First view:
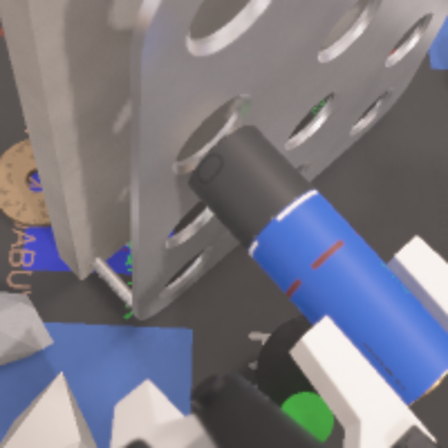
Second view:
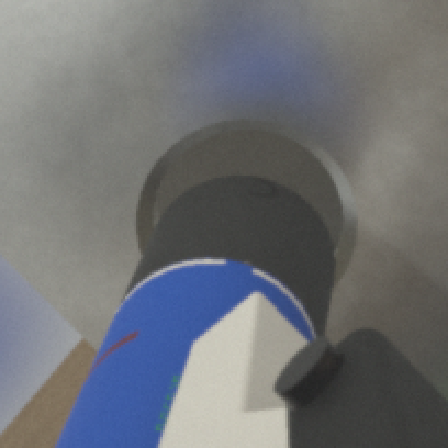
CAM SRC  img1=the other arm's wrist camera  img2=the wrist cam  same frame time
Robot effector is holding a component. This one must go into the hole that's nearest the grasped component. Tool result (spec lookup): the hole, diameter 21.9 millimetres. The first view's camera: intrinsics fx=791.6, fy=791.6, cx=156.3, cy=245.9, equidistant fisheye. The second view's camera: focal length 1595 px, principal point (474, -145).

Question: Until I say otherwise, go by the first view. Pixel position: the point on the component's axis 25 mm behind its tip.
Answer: (294, 234)
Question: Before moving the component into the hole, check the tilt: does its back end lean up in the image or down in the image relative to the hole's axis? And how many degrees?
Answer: 2° down
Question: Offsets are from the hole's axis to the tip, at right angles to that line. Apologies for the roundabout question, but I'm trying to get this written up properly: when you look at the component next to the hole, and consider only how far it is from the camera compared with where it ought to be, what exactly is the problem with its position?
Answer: It's too far from the camera
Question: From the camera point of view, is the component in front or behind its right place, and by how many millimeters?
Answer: Behind, 0.9 mm
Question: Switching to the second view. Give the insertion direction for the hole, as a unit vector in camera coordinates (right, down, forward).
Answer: [-0.04, -0.16, 0.99]
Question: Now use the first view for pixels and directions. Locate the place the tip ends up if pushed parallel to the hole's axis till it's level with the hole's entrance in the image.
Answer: (207, 142)
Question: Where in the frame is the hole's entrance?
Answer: (213, 134)
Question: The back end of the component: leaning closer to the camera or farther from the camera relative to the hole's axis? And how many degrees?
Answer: 1° closer
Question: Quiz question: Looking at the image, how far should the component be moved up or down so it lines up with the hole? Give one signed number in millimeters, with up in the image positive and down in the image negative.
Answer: +2.3 mm
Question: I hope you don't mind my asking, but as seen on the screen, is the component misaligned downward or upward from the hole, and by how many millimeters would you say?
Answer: Downward, 2.3 mm
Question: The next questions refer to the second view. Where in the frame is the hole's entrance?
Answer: (247, 224)
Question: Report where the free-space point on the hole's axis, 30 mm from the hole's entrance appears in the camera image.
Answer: (215, 347)
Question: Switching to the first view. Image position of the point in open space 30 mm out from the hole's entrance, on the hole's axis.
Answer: (305, 224)
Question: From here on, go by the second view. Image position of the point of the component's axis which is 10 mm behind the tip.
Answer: (229, 304)
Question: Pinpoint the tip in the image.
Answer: (242, 262)
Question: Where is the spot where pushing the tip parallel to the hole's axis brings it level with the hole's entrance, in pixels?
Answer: (246, 245)
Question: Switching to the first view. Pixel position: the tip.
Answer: (221, 156)
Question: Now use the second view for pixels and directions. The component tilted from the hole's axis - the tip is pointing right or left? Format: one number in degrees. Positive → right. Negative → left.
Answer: 1
